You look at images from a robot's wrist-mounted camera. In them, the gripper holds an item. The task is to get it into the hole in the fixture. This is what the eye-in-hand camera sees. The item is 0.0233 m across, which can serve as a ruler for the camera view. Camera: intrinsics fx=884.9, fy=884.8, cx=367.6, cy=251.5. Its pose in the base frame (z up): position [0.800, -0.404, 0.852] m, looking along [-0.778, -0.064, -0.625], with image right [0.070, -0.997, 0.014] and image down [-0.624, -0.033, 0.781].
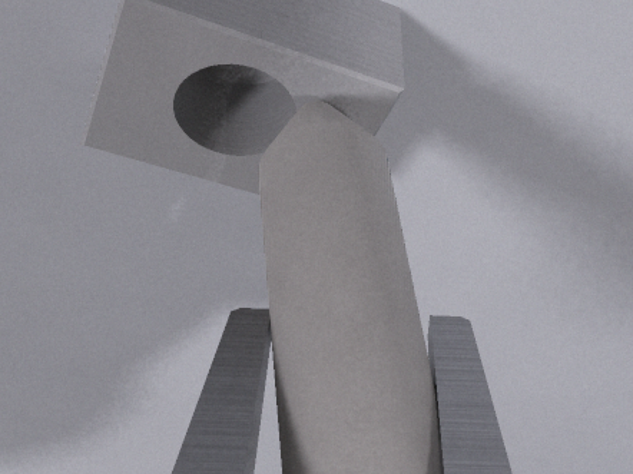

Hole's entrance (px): [235, 112]
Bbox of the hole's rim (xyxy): [173, 64, 296, 155]
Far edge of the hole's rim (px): [234, 155]
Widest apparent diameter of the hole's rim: 124 px
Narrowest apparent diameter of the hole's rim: 90 px
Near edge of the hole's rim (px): [236, 64]
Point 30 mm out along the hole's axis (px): [221, 229]
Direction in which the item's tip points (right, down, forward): [-0.13, -0.79, 0.60]
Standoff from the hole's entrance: 5.3 mm
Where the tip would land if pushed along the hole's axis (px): [316, 97]
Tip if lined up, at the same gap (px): [233, 131]

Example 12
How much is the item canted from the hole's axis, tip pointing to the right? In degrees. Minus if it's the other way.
-7

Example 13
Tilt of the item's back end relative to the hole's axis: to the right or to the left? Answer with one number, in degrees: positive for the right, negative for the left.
7

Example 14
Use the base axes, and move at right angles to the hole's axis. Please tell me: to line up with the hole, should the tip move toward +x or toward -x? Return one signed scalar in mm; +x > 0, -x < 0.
-4.9

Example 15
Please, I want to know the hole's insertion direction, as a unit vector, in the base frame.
[0.00, 0.00, -1.00]

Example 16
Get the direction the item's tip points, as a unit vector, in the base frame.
[0.01, 0.12, -0.99]

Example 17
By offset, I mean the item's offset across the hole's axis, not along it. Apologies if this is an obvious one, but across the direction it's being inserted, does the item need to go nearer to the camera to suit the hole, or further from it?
further
